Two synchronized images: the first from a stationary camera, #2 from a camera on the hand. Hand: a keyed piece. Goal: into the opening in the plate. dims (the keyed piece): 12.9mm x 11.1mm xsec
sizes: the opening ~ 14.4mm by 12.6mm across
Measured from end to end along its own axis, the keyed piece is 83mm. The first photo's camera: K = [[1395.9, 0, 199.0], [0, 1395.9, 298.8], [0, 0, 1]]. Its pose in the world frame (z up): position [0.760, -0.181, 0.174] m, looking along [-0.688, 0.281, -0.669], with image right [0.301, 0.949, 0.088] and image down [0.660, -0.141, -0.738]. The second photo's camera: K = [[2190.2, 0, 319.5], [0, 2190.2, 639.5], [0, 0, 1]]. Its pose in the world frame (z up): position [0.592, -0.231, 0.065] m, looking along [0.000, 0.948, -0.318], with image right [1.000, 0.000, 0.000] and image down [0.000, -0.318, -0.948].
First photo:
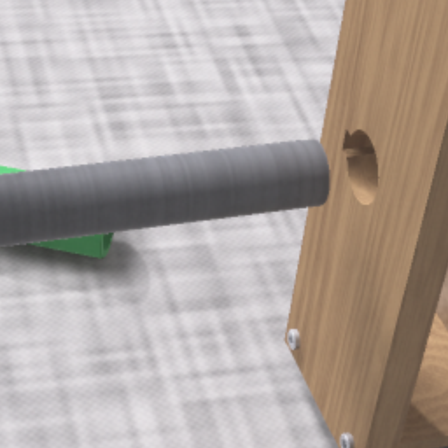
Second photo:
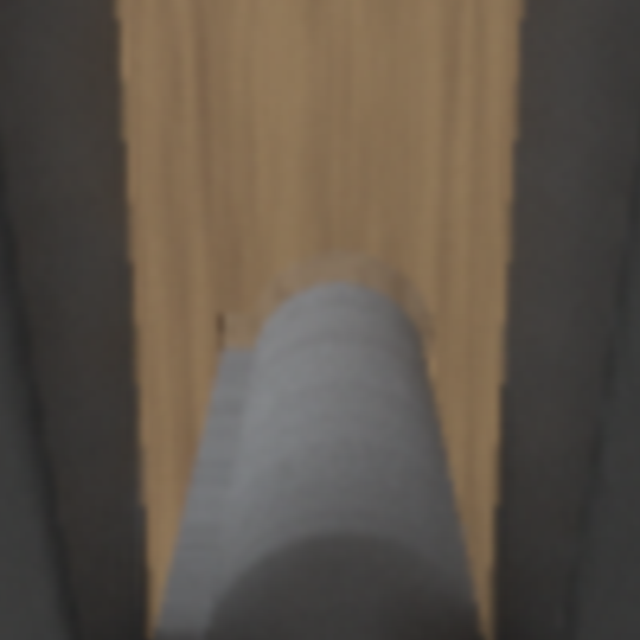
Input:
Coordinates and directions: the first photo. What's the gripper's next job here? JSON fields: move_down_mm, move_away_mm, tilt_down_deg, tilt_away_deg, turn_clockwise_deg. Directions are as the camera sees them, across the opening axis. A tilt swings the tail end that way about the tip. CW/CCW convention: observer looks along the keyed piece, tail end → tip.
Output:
{"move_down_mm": 0.1, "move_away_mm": -0.1, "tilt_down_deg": 0, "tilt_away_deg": 0, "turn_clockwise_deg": 0}
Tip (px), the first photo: (317, 172)
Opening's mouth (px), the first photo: (362, 167)
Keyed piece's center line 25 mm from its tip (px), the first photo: (172, 190)
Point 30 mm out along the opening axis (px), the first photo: (191, 188)
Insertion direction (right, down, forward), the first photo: [0.95, -0.14, 0.28]
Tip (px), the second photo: (339, 370)
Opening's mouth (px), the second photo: (340, 345)
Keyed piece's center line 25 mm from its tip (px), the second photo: (341, 466)
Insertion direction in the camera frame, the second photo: [0.00, -0.32, 0.95]
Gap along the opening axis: 8 mm
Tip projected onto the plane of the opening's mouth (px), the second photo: (338, 345)
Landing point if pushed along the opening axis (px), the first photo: (361, 166)

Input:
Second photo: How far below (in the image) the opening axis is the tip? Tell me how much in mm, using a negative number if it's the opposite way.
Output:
0
